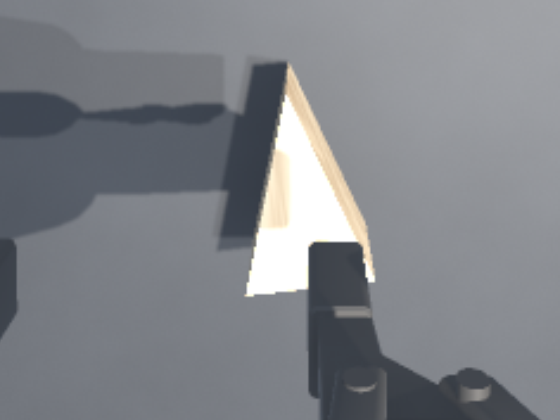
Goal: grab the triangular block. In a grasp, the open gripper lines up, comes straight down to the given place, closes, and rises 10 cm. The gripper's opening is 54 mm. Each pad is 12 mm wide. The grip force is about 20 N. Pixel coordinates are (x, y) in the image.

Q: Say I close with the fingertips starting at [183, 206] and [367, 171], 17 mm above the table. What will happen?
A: It's held firmly, and lifts cleanly.
